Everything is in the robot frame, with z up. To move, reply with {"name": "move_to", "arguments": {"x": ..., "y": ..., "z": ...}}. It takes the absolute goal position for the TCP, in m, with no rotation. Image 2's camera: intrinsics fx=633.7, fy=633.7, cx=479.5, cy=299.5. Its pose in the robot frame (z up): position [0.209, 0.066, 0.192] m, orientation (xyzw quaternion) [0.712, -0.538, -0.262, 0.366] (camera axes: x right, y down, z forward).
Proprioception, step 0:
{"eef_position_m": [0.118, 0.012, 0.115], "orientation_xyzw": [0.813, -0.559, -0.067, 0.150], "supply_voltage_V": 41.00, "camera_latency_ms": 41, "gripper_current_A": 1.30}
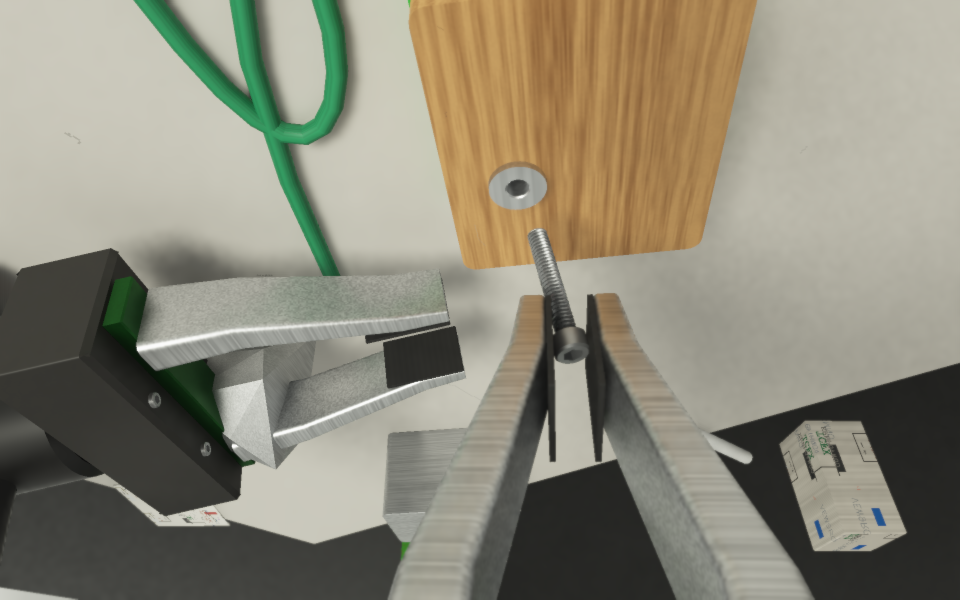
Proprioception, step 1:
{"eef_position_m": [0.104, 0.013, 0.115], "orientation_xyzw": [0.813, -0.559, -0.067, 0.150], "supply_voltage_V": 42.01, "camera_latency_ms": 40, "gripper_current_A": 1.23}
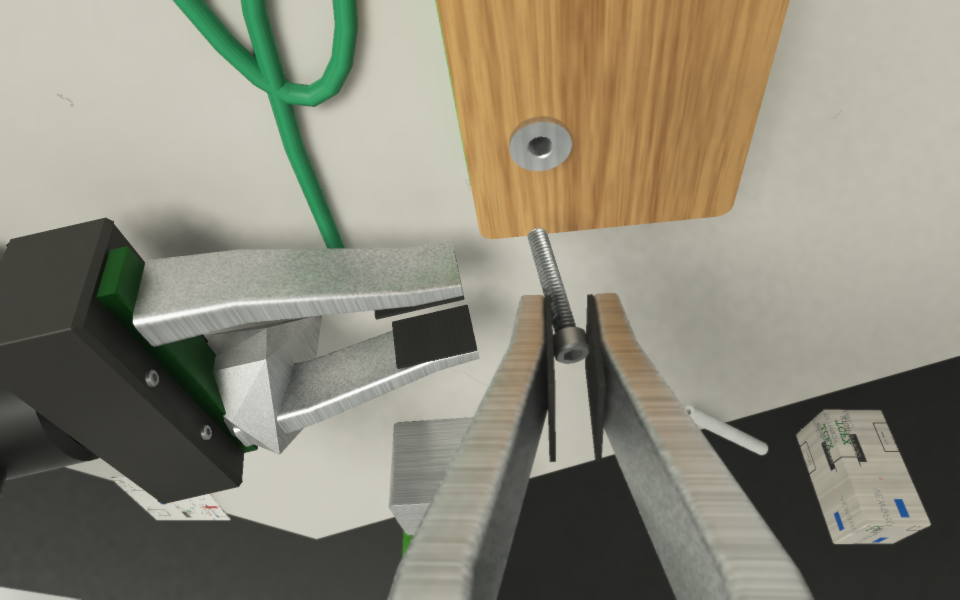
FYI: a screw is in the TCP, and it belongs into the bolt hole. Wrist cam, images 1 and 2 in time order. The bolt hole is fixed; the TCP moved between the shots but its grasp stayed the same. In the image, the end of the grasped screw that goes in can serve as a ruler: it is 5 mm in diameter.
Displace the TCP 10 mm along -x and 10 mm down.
{"name": "move_to", "arguments": {"x": 0.094, "y": 0.013, "z": 0.105}}
